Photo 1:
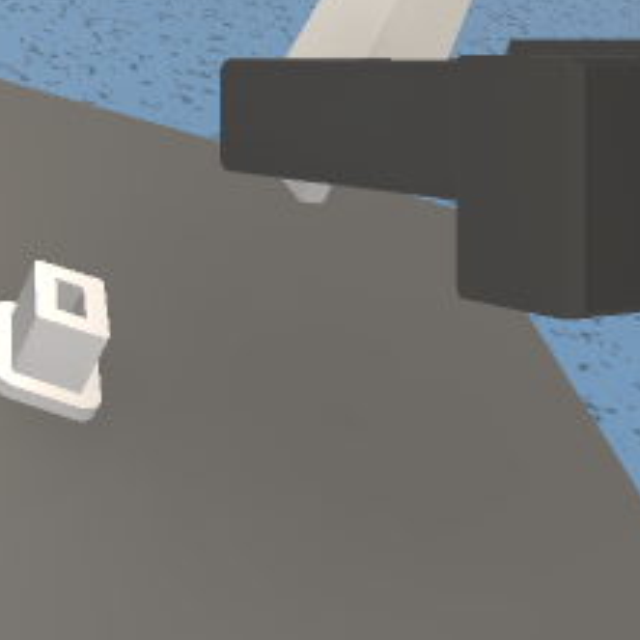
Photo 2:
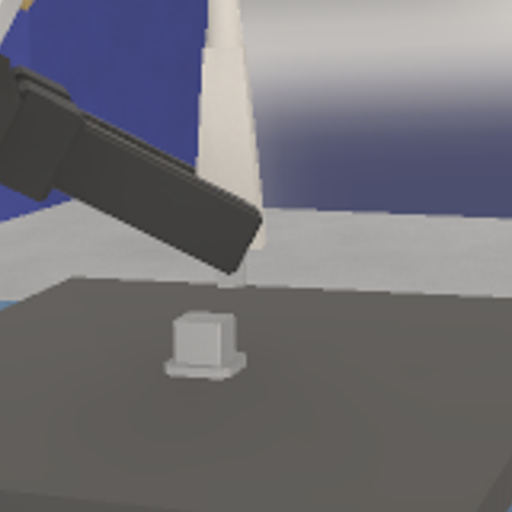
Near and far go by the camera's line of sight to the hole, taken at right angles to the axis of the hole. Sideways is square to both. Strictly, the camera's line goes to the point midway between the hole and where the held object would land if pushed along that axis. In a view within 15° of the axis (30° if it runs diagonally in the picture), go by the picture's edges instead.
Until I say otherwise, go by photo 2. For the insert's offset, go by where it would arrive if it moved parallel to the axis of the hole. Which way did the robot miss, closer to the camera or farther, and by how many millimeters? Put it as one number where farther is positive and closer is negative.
-25.7 mm

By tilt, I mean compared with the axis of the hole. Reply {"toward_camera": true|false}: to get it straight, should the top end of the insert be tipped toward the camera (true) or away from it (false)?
{"toward_camera": true}

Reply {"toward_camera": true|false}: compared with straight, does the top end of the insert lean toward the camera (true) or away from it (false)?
{"toward_camera": false}

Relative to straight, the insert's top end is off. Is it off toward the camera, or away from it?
away

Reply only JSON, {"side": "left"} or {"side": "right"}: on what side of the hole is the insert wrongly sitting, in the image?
{"side": "right"}

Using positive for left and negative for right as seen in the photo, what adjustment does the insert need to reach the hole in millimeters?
+5.2 mm

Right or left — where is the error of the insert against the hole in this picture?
Right
